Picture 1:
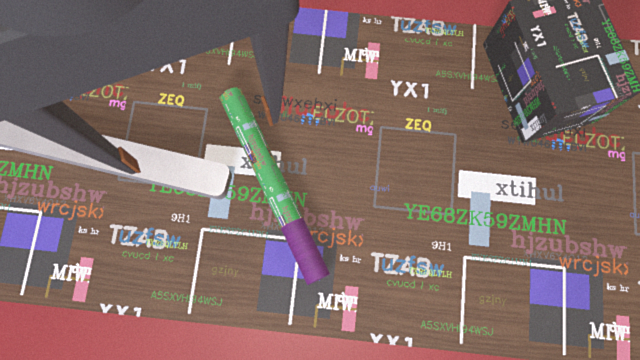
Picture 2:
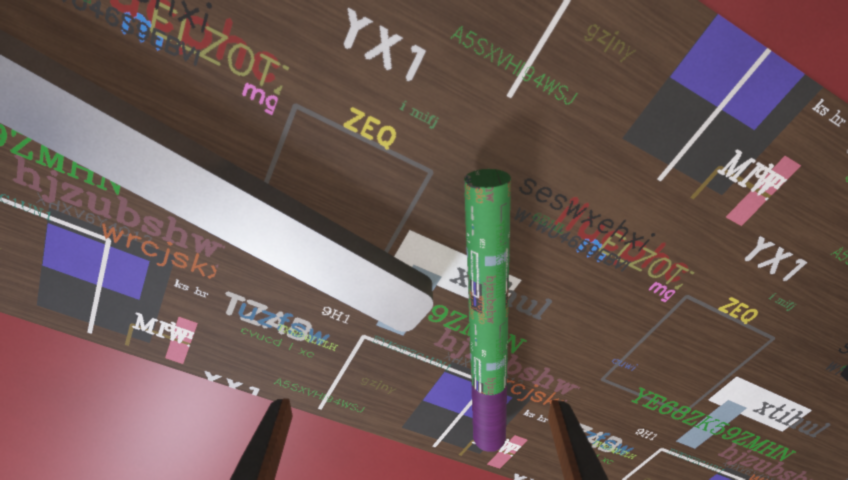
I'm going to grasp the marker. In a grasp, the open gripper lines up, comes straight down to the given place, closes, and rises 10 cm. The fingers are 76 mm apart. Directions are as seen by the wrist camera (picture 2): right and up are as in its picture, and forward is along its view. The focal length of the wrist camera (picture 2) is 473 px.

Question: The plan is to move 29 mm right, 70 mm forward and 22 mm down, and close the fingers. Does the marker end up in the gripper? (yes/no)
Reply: no

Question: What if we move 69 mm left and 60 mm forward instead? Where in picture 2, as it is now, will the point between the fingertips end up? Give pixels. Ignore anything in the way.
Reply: (258, 356)

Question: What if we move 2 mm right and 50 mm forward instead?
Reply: (426, 363)
